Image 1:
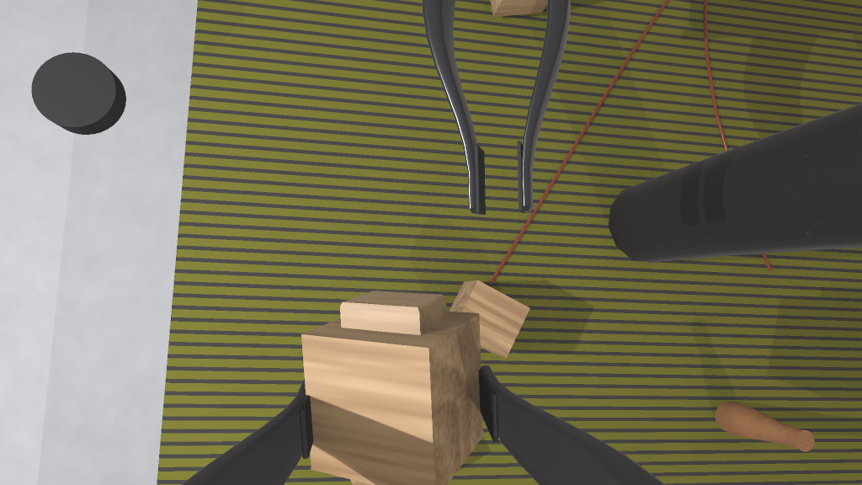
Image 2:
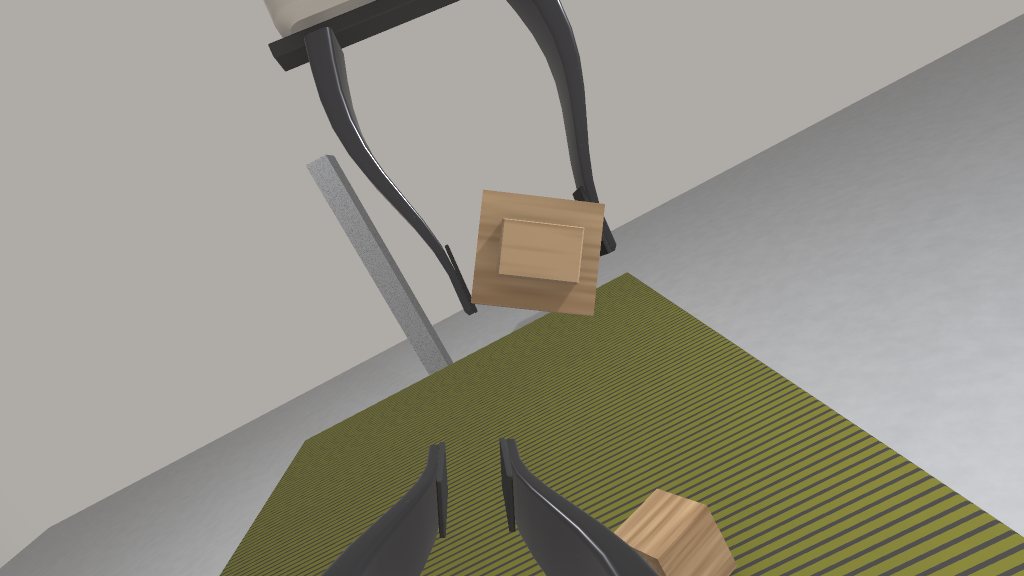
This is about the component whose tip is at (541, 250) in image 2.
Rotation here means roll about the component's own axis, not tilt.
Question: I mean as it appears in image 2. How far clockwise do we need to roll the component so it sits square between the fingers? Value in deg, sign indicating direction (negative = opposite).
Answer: -30
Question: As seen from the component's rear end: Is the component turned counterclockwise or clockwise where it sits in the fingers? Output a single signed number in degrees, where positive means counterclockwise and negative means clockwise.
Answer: 30
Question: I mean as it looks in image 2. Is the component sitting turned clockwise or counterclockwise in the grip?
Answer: Clockwise
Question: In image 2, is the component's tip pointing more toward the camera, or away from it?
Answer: Toward
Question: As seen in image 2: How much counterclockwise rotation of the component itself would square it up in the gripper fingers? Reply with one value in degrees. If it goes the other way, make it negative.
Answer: 30
